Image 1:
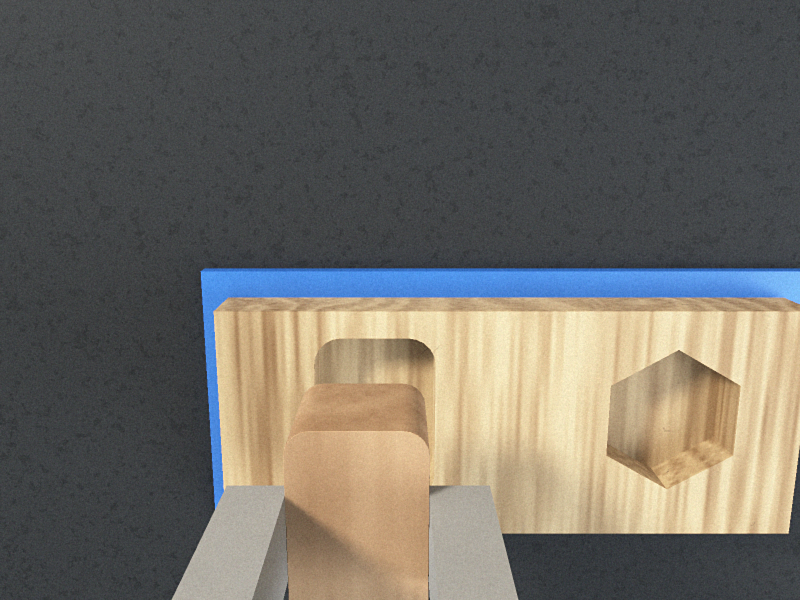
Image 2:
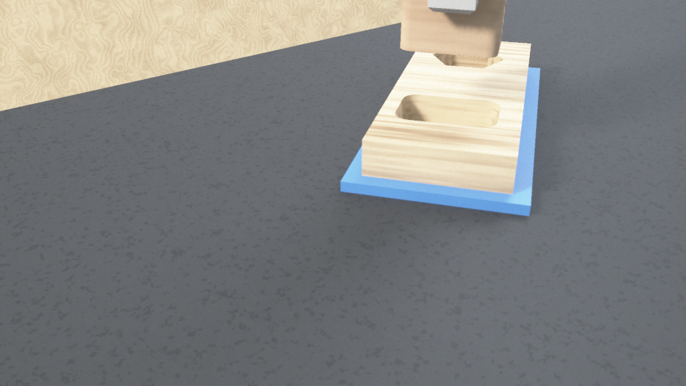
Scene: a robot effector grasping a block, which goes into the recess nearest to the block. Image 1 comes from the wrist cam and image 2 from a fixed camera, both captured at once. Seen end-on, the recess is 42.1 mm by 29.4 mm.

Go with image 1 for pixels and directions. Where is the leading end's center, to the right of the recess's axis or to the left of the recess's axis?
Left
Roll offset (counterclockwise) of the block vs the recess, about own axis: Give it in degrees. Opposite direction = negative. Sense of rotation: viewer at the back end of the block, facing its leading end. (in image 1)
0.0
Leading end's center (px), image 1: (364, 469)
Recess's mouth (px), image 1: (375, 421)
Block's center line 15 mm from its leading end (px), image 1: (360, 506)
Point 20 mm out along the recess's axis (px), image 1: (372, 455)
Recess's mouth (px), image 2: (448, 109)
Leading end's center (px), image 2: (451, 45)
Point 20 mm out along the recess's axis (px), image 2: (451, 64)
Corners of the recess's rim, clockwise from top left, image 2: (405, 93), (501, 102), (496, 128), (391, 118)
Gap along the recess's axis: 28.3 mm
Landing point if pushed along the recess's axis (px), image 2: (446, 111)
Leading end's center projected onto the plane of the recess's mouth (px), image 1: (369, 418)
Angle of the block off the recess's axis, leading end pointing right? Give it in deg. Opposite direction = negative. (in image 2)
-0.7
